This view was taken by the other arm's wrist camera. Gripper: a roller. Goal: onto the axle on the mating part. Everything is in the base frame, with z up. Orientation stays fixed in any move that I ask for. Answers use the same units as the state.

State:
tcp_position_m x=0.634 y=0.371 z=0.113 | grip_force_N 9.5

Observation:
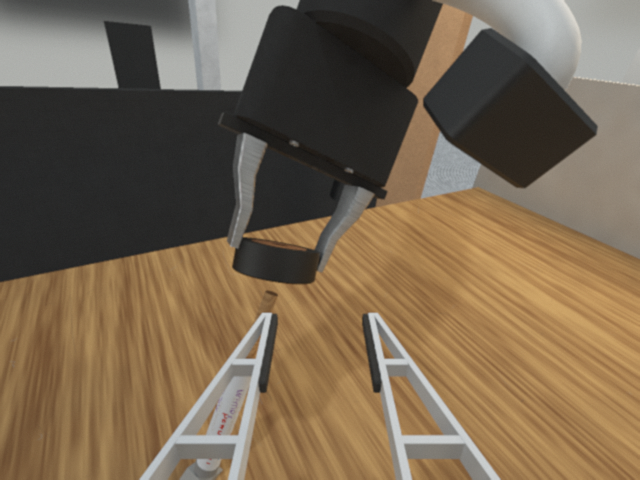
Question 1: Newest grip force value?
9.5 N
